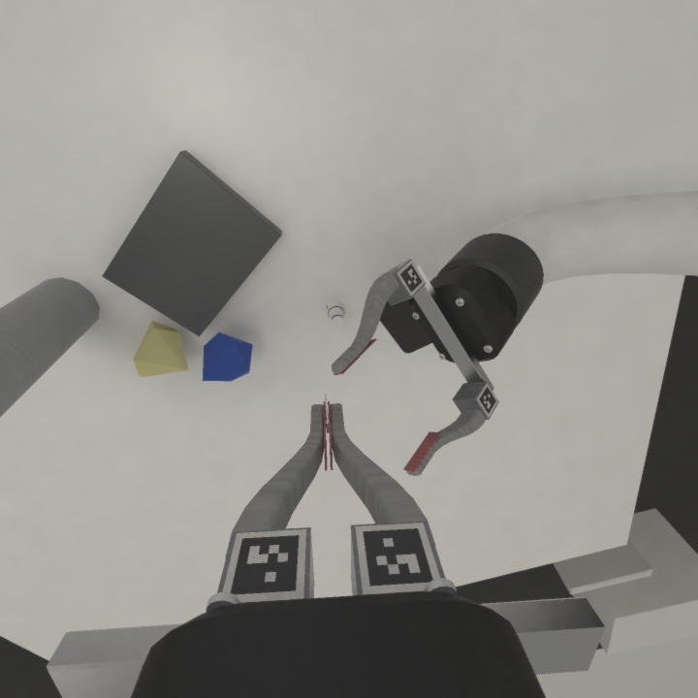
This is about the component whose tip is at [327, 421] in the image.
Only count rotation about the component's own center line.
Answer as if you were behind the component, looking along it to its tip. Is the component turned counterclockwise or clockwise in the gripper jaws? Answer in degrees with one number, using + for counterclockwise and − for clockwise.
3
